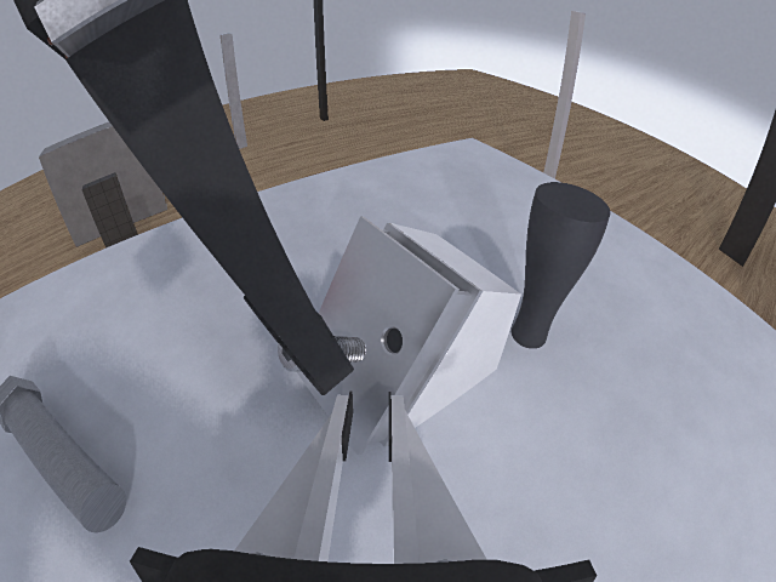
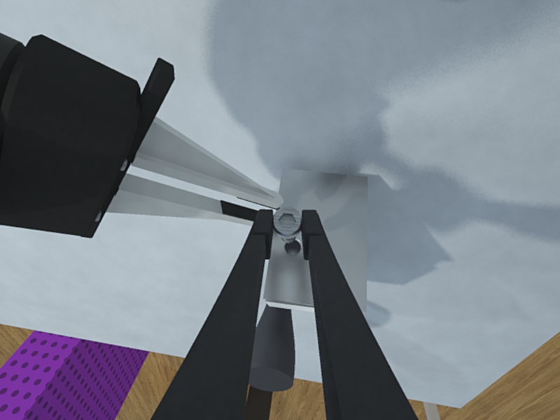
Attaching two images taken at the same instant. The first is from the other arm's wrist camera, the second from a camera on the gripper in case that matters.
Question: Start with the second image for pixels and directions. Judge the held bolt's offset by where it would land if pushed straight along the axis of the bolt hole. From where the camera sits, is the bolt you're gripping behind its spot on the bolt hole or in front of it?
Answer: Behind
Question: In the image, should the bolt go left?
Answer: No
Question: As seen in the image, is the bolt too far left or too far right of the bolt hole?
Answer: Too far left
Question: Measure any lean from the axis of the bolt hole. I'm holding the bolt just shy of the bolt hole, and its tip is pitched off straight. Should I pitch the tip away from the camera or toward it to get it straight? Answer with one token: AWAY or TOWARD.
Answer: TOWARD
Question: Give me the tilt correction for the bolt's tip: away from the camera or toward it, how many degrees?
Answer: Toward the camera, 5.5°
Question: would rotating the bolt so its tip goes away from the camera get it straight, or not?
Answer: no
